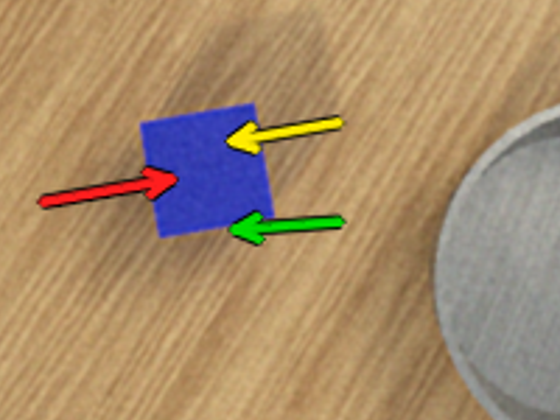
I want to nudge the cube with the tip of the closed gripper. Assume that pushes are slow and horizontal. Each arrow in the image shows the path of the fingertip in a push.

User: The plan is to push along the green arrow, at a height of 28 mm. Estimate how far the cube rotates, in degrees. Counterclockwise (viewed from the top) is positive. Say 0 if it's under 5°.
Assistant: -35
